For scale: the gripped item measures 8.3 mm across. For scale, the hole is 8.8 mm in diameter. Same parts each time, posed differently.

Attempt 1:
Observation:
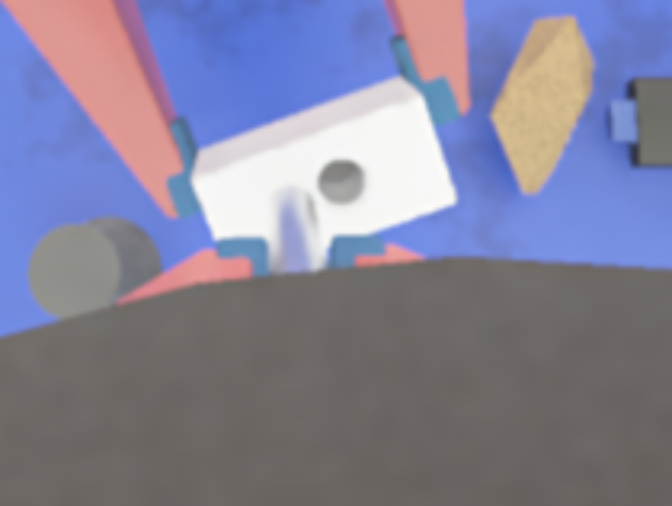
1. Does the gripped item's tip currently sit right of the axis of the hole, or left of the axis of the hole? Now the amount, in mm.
left, 9.4 mm
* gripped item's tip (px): [291, 208]
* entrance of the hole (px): [342, 183]

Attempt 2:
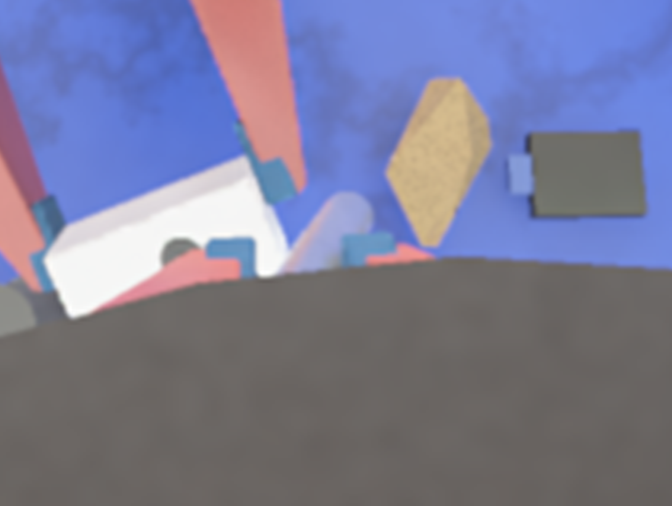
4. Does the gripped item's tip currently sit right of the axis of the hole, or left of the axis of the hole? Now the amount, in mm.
right, 29.3 mm
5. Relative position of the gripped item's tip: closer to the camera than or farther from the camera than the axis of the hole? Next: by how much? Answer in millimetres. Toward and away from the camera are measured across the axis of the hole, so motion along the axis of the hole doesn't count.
closer, 13.1 mm
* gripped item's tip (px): [348, 216]
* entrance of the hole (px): [181, 260]

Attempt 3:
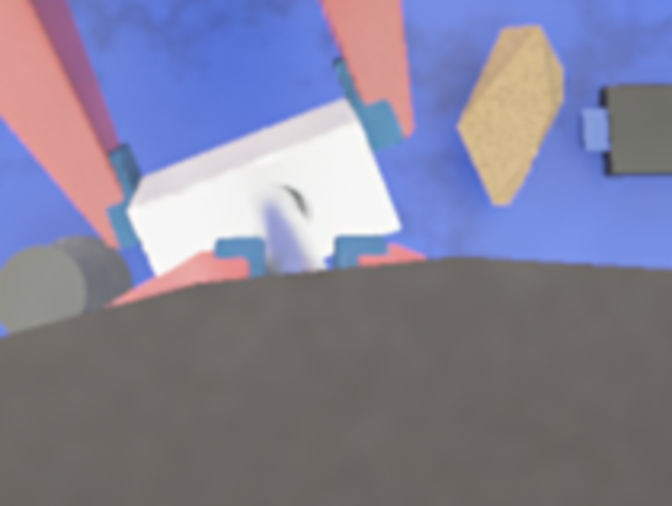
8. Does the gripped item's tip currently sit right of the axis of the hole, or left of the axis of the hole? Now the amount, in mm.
left, 1.6 mm
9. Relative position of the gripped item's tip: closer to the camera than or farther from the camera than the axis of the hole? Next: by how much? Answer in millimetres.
closer, 1.5 mm
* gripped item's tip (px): [271, 209]
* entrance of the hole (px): [281, 212]

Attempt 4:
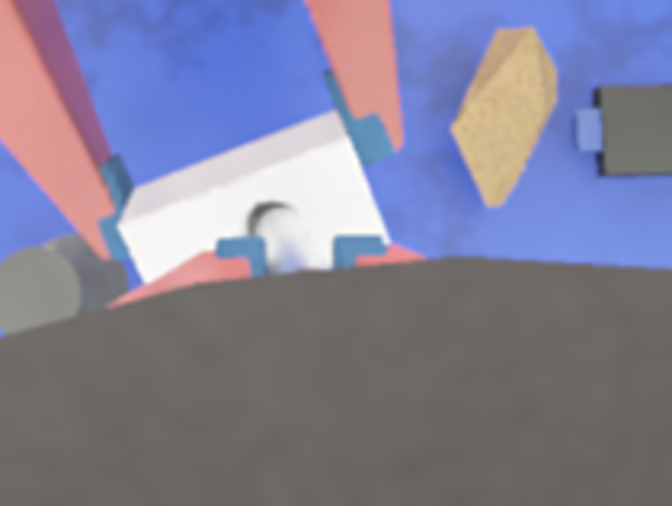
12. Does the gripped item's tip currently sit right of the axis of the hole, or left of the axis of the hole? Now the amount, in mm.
right, 1.5 mm
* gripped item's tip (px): [280, 232]
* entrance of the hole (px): [271, 226]

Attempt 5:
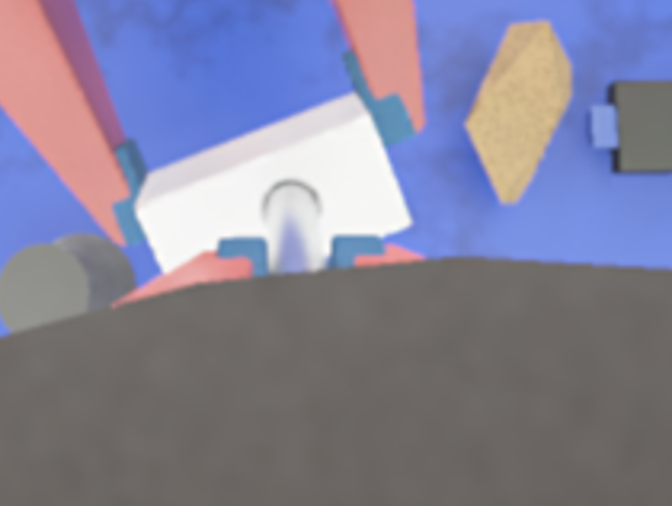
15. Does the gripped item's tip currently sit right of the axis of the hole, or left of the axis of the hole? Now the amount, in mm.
0.0 mm
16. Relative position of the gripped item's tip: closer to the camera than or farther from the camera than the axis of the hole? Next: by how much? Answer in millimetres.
0.0 mm
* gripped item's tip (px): [291, 208]
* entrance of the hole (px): [290, 208]

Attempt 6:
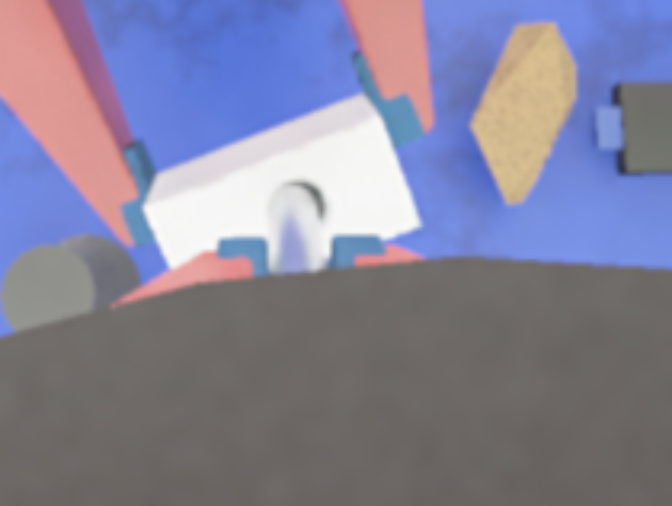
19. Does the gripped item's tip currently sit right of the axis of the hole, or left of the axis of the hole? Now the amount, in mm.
left, 1.5 mm
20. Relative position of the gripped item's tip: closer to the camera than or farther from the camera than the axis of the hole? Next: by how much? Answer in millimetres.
closer, 0.3 mm
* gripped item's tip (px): [291, 208]
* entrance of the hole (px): [300, 208]

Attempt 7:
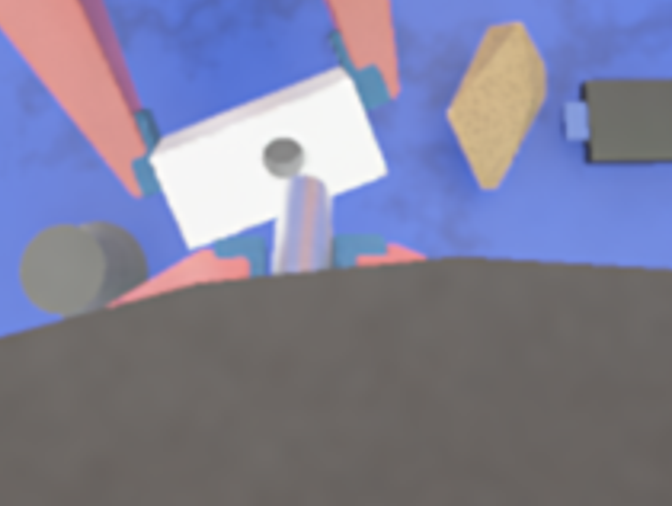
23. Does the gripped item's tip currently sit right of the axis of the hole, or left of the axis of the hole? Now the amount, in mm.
right, 2.9 mm
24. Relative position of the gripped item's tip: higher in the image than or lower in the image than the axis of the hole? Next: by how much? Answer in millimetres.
lower, 0.7 mm
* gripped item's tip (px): [305, 197]
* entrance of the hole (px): [283, 158]

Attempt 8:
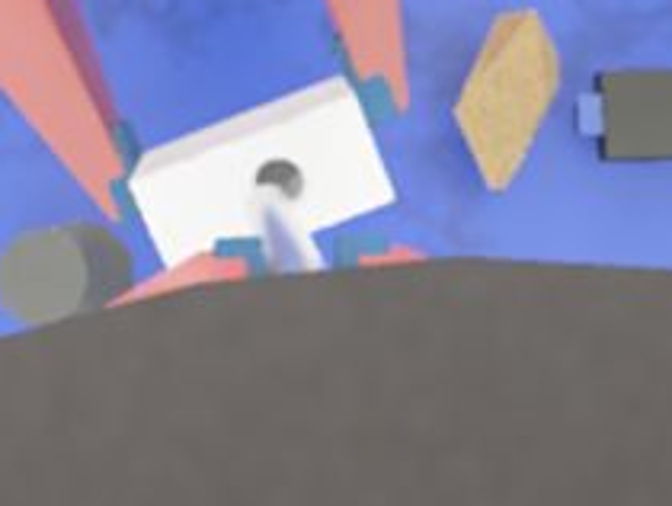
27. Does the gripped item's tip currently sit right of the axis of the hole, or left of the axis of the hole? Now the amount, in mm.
left, 2.3 mm
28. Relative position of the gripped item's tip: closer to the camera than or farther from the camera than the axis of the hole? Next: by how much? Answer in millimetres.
farther, 2.0 mm
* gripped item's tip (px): [267, 208]
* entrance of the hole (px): [279, 183]
